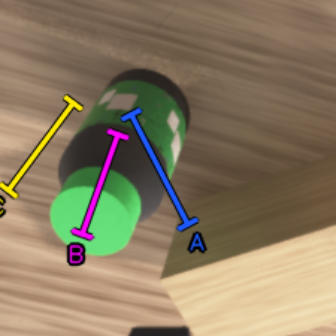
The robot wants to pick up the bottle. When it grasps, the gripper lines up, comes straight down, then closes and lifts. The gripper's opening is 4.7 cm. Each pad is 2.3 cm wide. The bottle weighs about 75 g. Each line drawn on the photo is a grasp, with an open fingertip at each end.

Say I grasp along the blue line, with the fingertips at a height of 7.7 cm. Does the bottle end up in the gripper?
No.
